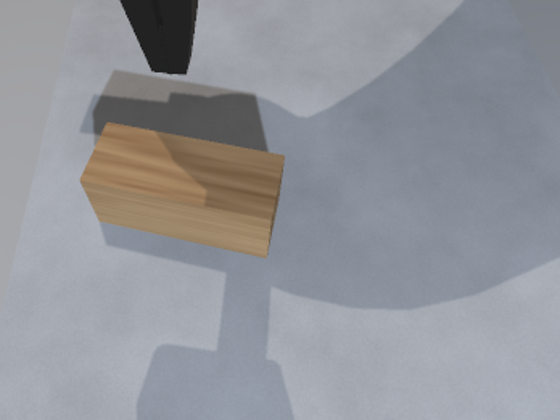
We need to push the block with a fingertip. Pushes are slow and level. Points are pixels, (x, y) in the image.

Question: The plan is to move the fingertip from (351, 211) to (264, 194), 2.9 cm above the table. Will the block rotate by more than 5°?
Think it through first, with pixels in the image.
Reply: In the image, it goes mostly left.
The center of mass is at (186, 190). Projected to the push's height, it's at (184, 177).
The push's line passes through the center of mass.
Pushing left, through the center of mass, slides it with almost no turn.
Answer: No.
